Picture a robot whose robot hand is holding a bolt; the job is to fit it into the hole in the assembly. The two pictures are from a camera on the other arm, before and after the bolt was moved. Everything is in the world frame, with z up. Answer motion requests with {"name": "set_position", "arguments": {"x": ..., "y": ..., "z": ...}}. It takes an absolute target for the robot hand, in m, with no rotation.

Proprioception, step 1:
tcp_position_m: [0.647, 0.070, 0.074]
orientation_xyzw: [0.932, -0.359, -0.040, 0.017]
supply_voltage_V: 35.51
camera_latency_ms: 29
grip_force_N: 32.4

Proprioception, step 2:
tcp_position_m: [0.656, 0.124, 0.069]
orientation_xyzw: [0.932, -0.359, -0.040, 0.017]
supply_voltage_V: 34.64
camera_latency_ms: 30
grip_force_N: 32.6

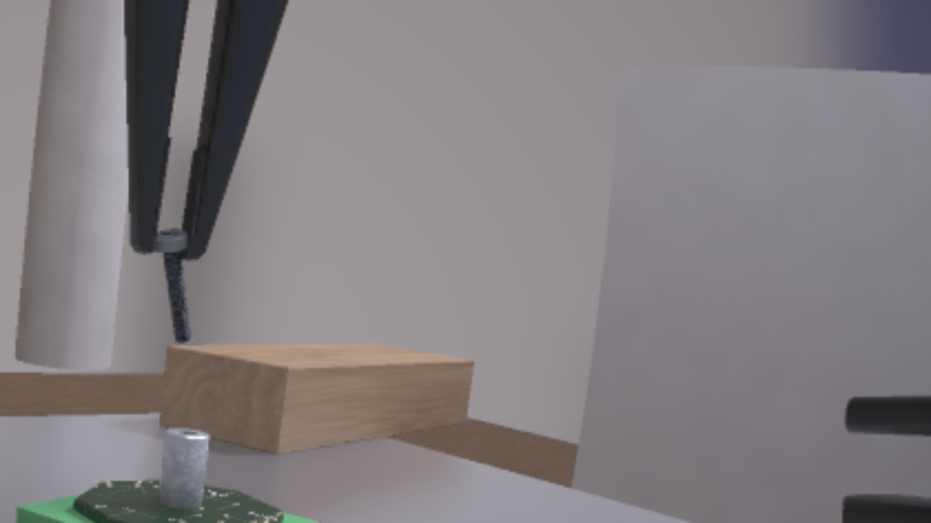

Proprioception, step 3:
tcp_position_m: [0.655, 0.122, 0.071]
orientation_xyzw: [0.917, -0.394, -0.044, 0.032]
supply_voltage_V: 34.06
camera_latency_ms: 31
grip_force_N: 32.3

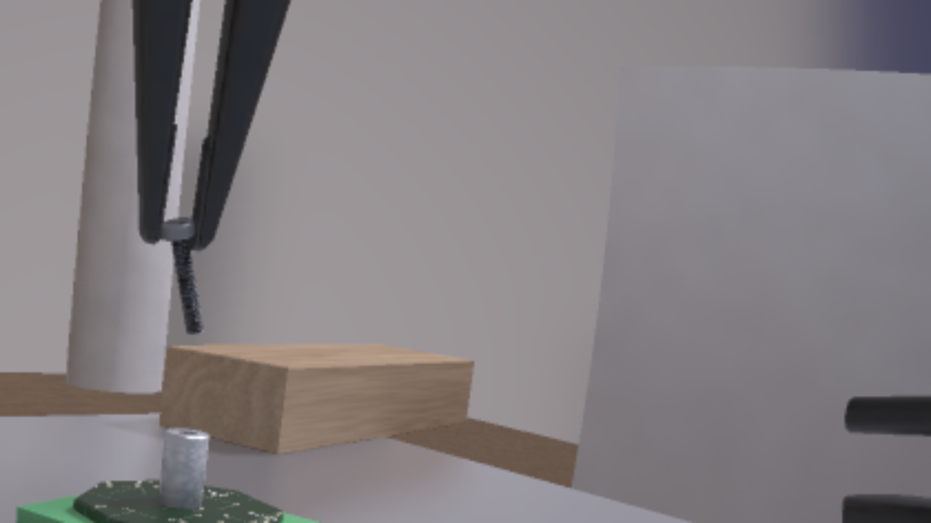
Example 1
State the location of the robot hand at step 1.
[0.647, 0.070, 0.074]
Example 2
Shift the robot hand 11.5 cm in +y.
{"name": "set_position", "arguments": {"x": 0.655, "y": 0.237, "z": 0.071}}
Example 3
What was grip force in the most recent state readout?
32.3 N
